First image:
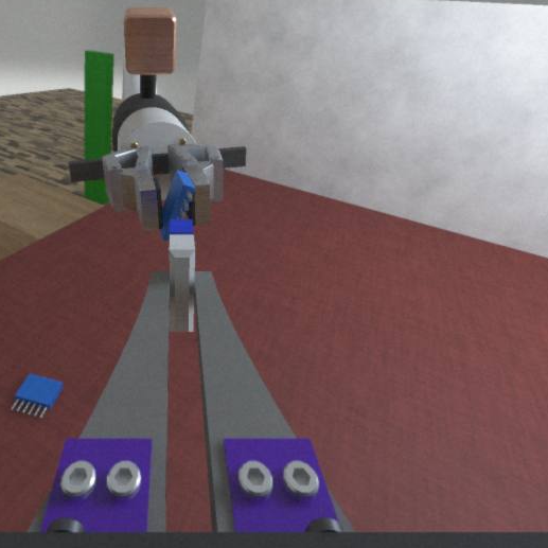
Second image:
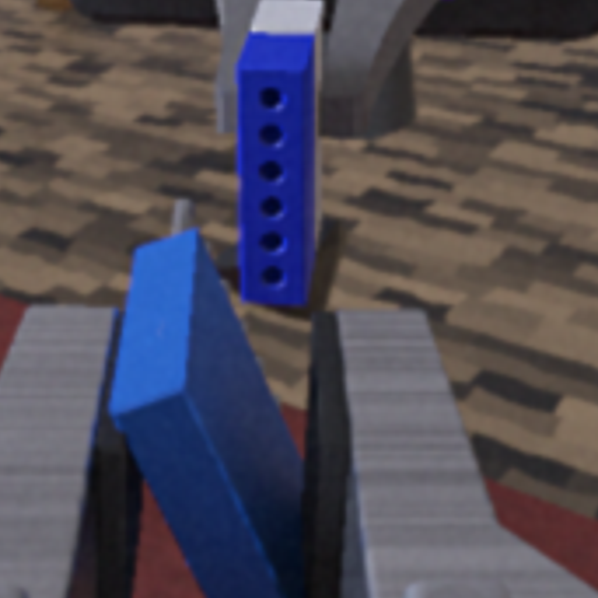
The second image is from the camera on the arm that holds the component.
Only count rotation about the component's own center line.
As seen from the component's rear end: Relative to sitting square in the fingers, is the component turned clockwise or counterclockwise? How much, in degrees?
Counterclockwise, 23°

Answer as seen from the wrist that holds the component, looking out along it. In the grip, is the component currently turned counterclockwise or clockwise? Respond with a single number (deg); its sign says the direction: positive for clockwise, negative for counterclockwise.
-23

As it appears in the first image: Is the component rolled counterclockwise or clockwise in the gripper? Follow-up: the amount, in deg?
Clockwise, 23°
